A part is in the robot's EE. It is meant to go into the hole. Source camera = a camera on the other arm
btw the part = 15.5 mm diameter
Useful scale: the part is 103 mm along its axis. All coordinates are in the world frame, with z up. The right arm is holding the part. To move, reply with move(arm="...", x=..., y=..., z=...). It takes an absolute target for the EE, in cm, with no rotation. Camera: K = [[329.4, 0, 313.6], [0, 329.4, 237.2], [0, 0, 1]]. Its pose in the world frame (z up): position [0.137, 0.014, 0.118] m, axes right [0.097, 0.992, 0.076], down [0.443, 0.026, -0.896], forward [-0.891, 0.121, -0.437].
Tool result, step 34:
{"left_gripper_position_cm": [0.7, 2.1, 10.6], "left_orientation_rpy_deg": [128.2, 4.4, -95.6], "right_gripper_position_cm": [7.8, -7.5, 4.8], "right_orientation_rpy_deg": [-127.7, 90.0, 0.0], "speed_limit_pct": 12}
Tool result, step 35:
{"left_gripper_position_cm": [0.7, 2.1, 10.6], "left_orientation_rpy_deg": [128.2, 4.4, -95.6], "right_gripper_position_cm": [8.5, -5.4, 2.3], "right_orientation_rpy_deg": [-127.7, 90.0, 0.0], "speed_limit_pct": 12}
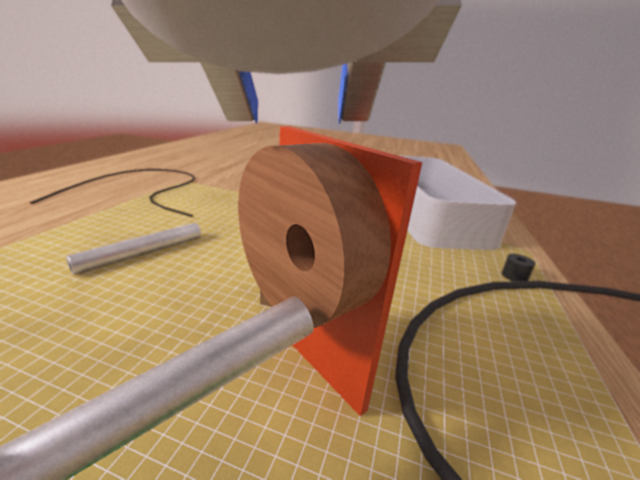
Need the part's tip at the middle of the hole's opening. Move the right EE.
move(arm="right", x=7.1, y=-5.5, z=4.4)

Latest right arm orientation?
[-127.7, 90.0, 0.0]

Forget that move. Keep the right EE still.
move(arm="right", x=8.5, y=-5.4, z=2.3)
